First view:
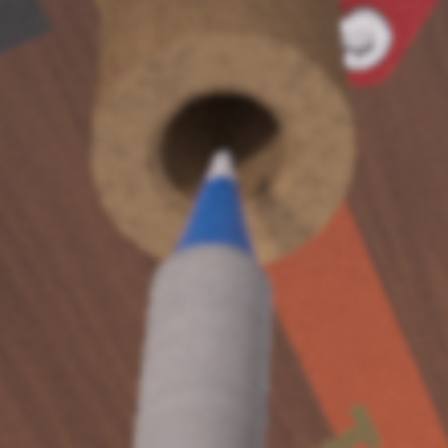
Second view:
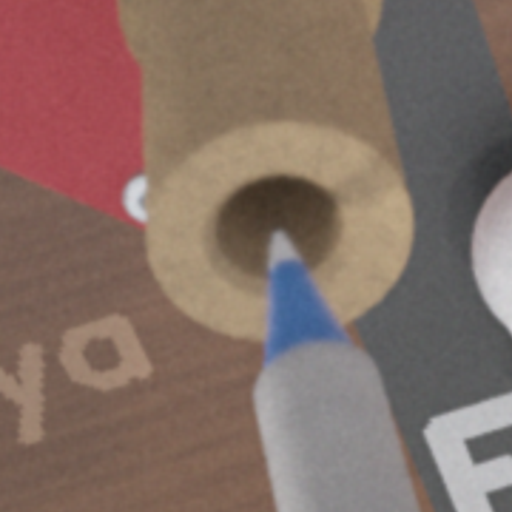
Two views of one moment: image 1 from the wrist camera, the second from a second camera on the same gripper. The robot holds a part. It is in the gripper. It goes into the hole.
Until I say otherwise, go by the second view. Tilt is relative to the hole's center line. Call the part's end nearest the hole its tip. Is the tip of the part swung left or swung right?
It's swung left.
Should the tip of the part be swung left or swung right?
It should be swung right.
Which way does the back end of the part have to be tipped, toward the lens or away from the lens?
Toward the lens
